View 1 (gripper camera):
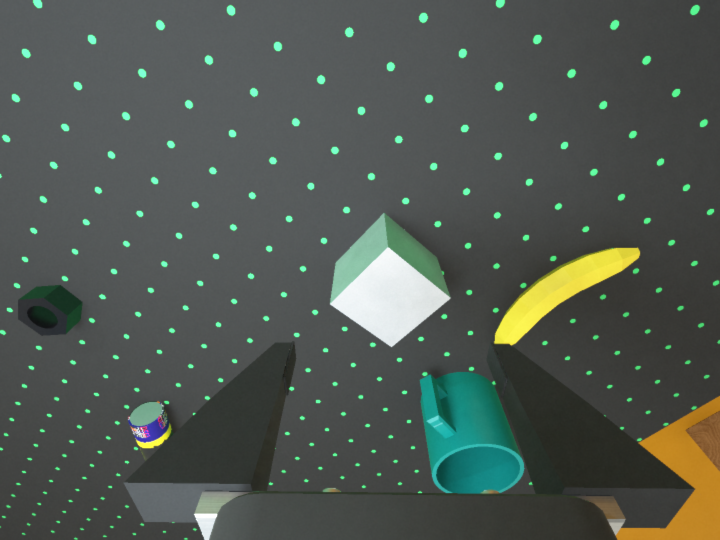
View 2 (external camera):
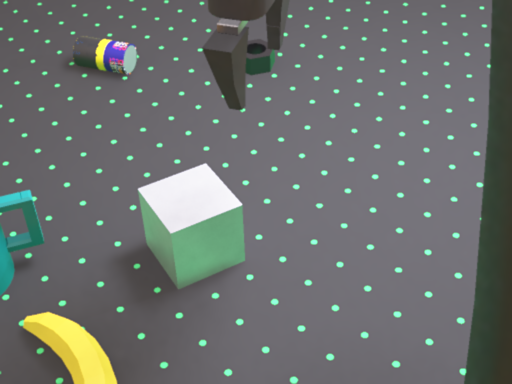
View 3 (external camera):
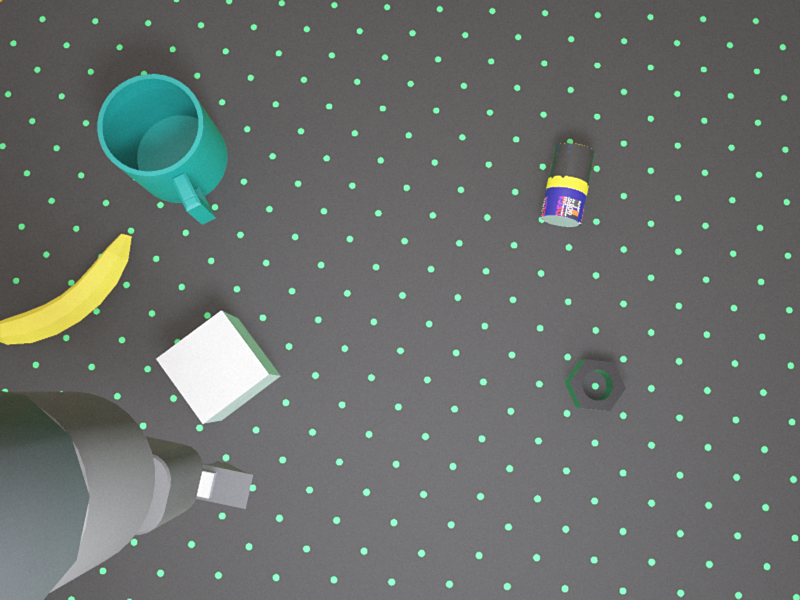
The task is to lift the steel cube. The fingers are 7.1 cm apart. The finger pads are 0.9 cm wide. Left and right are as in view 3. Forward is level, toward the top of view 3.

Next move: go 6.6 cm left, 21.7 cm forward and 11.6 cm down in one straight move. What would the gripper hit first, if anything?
The mug
